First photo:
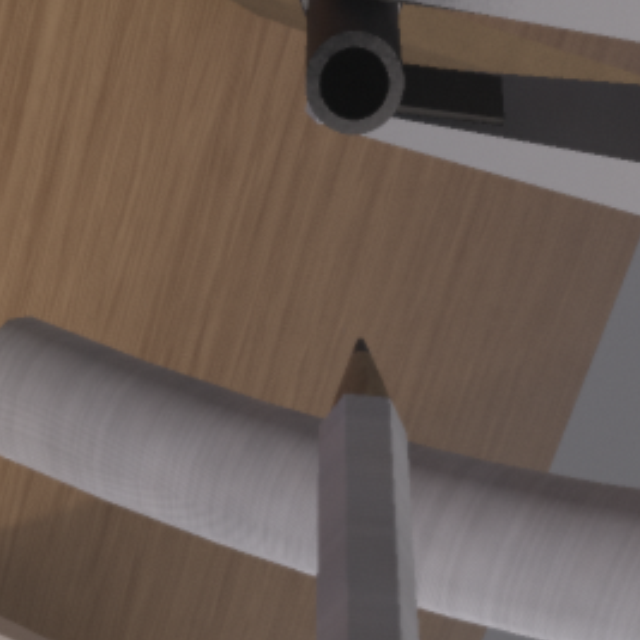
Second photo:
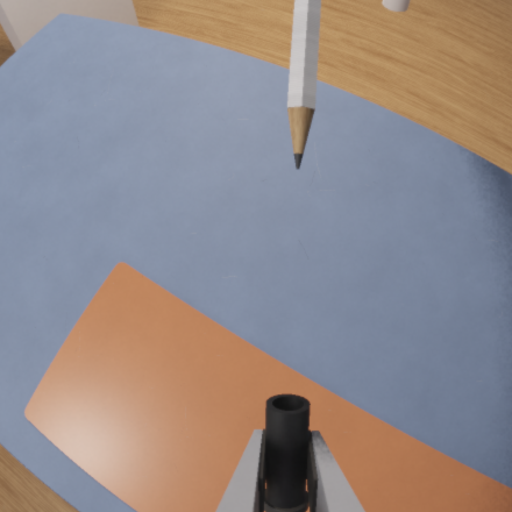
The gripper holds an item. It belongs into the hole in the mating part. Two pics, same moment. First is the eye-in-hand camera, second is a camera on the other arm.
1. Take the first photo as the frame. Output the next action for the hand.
It's lined up and straight, so slide it straight in.
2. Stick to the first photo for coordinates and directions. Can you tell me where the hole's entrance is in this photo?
[354, 84]
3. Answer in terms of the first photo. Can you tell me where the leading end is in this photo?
[360, 341]
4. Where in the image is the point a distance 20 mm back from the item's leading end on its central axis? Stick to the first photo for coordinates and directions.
[363, 445]
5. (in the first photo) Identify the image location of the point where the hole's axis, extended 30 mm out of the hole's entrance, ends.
[356, 178]
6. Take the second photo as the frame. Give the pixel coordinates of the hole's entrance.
[288, 403]
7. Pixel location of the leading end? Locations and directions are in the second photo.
[297, 169]
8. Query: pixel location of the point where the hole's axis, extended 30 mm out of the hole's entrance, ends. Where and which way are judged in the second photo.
[291, 309]
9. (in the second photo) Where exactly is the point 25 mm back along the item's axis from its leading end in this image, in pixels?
[302, 84]
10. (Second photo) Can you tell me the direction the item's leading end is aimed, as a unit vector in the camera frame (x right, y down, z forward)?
[-0.05, 0.98, 0.20]
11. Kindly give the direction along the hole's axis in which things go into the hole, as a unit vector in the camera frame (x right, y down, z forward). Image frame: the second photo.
[-0.05, 0.98, 0.20]
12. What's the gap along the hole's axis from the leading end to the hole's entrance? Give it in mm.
70 mm
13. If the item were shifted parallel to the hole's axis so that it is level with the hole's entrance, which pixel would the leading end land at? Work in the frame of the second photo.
[288, 403]
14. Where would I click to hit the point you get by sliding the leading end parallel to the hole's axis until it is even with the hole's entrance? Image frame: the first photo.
[354, 84]
